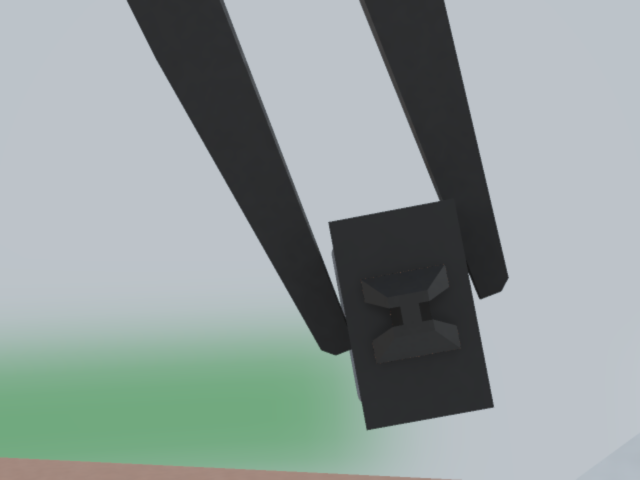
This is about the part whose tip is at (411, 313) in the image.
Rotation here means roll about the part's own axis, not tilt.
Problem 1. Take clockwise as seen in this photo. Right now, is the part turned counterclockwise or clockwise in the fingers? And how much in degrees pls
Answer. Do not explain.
clockwise, 11°
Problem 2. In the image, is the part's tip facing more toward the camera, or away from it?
toward
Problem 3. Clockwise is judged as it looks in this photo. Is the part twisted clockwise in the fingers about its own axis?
yes
